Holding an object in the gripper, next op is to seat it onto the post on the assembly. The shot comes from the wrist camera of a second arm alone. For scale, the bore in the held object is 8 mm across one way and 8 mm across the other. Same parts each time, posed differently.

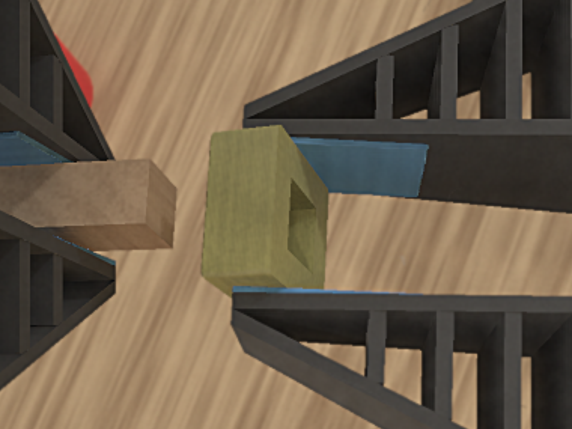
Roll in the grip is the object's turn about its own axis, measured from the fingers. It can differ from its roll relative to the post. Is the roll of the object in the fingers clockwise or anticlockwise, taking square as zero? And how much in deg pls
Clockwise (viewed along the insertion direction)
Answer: 0 degrees
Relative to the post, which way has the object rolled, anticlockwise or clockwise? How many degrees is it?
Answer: 0 degrees
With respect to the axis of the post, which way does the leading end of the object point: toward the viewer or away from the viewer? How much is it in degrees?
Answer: Away, 6 degrees
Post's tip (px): (161, 205)

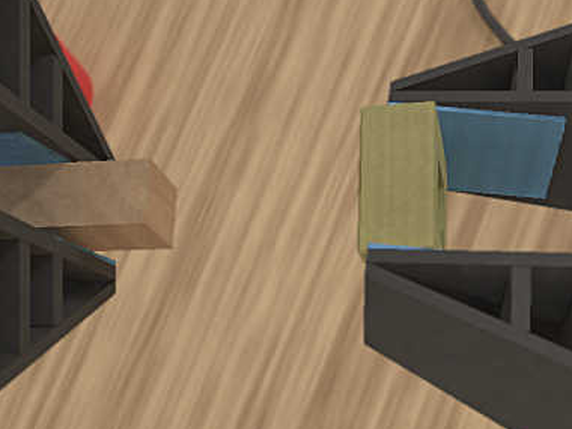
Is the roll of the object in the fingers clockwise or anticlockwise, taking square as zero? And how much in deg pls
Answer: Anticlockwise, 21 degrees
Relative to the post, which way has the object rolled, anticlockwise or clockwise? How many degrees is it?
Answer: Anticlockwise, 1 degree
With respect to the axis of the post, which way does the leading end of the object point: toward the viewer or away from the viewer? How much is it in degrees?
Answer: 0 degrees
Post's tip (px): (161, 205)

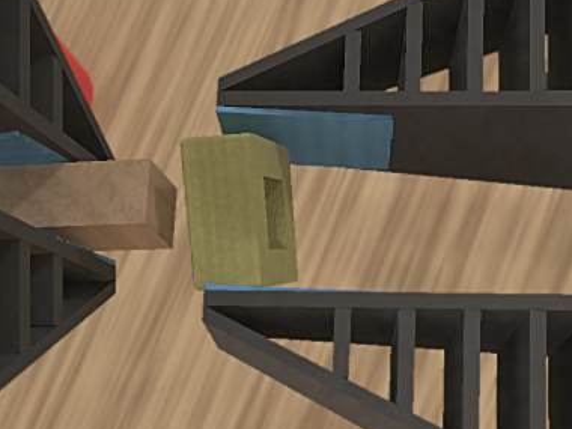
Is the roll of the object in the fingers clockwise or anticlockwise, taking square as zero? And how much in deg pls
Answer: Anticlockwise, 22 degrees
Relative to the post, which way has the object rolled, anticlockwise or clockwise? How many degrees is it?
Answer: Anticlockwise, 22 degrees
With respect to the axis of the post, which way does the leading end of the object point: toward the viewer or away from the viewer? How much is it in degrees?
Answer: 0 degrees
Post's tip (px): (161, 205)

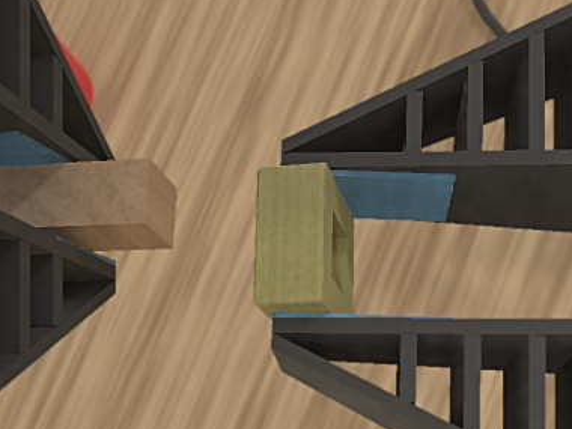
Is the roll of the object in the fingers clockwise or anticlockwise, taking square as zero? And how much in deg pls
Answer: 0 degrees
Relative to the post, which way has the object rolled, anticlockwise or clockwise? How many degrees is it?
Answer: 0 degrees
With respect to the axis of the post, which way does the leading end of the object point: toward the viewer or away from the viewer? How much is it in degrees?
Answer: 0 degrees
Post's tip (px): (161, 205)

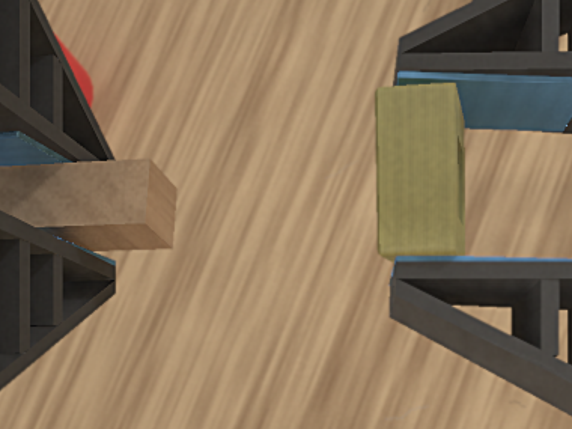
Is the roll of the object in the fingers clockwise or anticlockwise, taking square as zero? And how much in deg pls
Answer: Anticlockwise, 10 degrees
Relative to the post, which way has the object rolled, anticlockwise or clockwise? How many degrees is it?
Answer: Anticlockwise, 16 degrees
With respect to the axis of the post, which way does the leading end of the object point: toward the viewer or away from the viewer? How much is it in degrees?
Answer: 0 degrees
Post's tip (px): (161, 205)

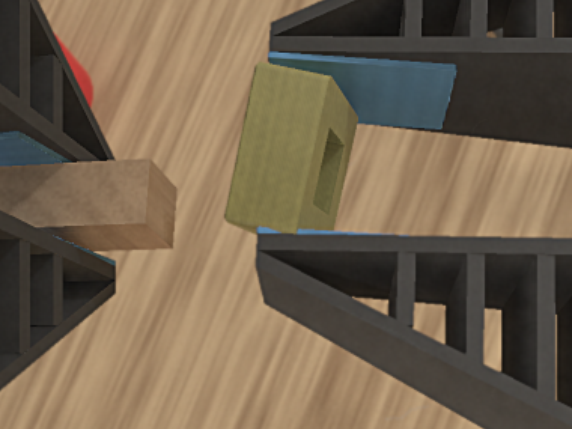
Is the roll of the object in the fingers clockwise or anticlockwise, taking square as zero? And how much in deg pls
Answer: Anticlockwise, 17 degrees
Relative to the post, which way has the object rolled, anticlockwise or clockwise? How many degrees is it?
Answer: Anticlockwise, 15 degrees
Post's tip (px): (161, 205)
